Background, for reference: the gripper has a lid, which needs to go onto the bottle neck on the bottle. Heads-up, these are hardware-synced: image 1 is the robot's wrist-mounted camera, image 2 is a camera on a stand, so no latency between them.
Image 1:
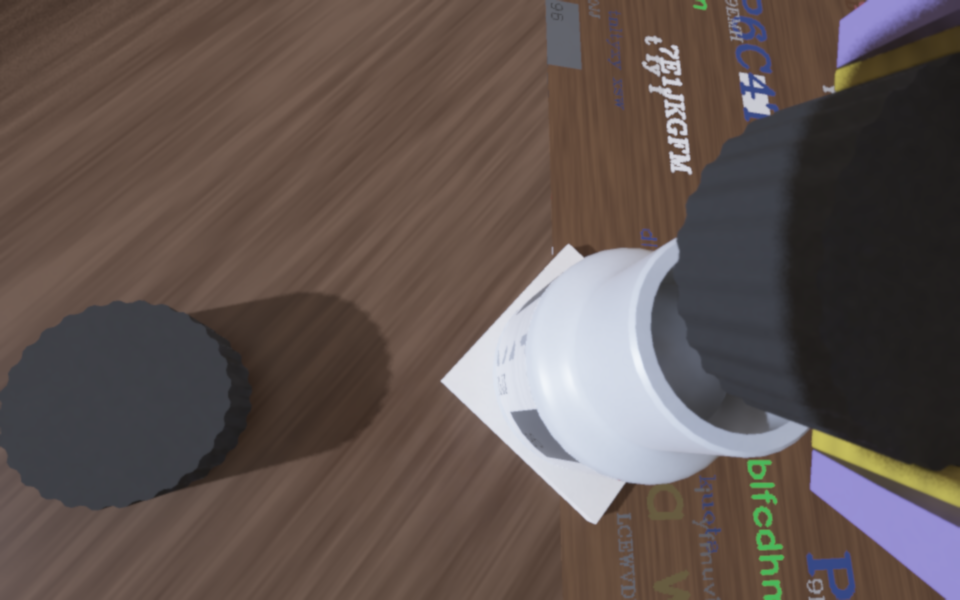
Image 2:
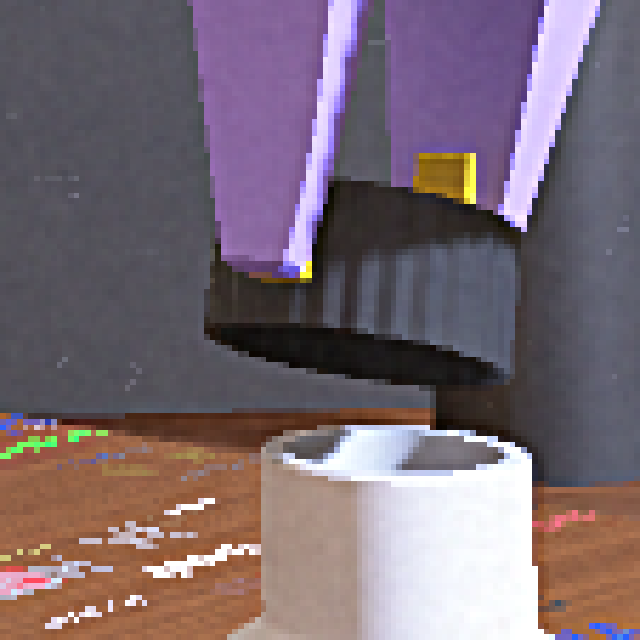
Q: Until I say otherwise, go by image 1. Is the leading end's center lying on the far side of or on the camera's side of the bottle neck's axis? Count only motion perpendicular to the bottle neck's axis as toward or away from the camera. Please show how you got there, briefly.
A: Image 1: leading end at (803, 264), bottle neck at (737, 336)
Image 2: leading end at (355, 355), bottle neck at (394, 450)
Let g be the gap along the axis, d the offset away from image 1's camera, and s the offset downward in image 1
s ≈ -6.5 mm
In image 1 it looks 9.7 mm out along the axis: 0.65 g + 0.76 d + 0.05 s = 9.7
In image 2 it looks 11.0 mm out along the axis: 0.98 g + 0.05 d + 0.18 s = 11.0
Solving: g = 12.3 mm, d = 2.7 mm
Answer: far side

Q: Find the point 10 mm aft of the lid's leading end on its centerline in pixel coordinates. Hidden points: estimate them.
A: (889, 266)

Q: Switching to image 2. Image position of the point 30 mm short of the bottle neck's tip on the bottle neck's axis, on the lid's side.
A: (388, 202)

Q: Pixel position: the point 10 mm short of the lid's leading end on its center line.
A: (363, 273)

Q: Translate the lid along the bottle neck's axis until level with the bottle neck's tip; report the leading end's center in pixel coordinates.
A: (358, 458)

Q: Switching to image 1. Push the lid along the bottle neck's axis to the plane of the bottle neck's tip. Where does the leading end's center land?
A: (734, 289)

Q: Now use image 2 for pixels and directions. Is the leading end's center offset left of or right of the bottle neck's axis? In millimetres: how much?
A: 4.4 mm left

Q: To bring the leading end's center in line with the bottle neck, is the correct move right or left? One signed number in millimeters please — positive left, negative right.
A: -4.4
